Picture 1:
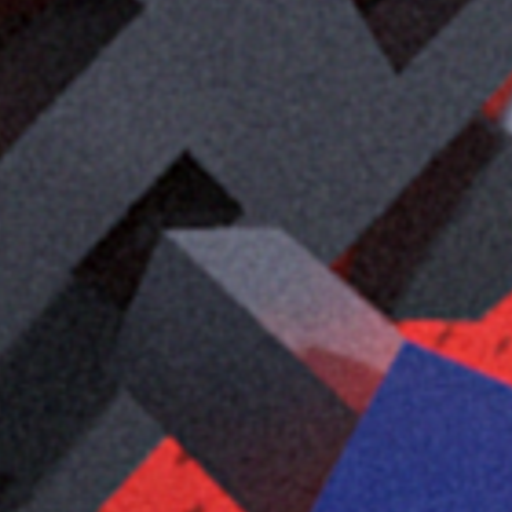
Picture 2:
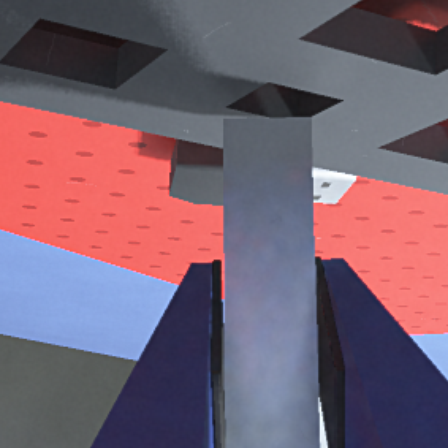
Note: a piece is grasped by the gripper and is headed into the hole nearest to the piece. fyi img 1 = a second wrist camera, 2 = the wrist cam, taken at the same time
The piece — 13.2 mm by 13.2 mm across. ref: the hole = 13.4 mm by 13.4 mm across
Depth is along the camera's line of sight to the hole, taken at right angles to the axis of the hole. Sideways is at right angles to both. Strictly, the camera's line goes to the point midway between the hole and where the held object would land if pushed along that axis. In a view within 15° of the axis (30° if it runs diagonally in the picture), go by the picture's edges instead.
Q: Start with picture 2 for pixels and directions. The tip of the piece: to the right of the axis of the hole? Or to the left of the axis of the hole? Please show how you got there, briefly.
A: Leading end at [266, 134], hole at [283, 104]
Gap along the axis ≈ 4.6 mm
Pushed straight in, it lands at [267, 106]
Its miss has a component of 15.8 px left
Scale that way ≈ 6.46 px/mm
Offset = 15.8 / 6.46 = 2.4 mm
So: left

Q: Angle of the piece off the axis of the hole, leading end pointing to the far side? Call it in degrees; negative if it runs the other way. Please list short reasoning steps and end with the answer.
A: Leading end at [266, 134]
30 mm back along its center line: [269, 323]
If it were straight, that would be at [257, 325]
The difference has a component of 1.9 px to the near side
At about 1.04 px/mm, that's 1.9 / 1.04 = 1.8 mm
Its back end leans asin(1.8 / 30) = 3° that way, so its leading end points to the far side
So: 3

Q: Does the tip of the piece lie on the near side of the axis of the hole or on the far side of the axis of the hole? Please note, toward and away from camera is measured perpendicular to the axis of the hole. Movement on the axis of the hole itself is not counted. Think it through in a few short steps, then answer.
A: Picture 2: leading end at [266, 134], hole at [283, 104]
Picture 1: leading end at [193, 297], hole at [161, 239]
Let g be the gap along the axis, d the offset away from picture 2's camera, and s the offset to the right in picture 2
s ≈ -2.5 mm
In picture 2 it looks 4.8 mm out along the axis: 0.94 g + 0.34 d = 4.8
In picture 1 it looks 1.4 mm across the axis (down is positive): -0.53 d - 0.84 s = 1.4
Solving: g = 4.6 mm, d = 1.3 mm
So: far side

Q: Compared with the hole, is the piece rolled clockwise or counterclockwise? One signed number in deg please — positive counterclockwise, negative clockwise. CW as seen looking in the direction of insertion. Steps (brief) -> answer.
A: Across its leading end, its midline runs from [223, 135] to [309, 133]
Matched to the hole, that would run from [229, 127] to [302, 141]
So it's rolled about 30° counterclockwise
So: 30

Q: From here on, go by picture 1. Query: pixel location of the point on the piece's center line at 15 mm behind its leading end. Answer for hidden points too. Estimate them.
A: [311, 409]

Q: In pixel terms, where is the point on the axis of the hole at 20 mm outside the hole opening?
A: [321, 397]

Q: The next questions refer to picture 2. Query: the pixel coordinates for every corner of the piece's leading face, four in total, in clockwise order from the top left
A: [222, 118], [311, 117], [307, 149], [224, 150]

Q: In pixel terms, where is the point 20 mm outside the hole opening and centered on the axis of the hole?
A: [278, 229]

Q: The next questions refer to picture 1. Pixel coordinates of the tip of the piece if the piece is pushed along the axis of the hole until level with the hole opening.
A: [159, 262]
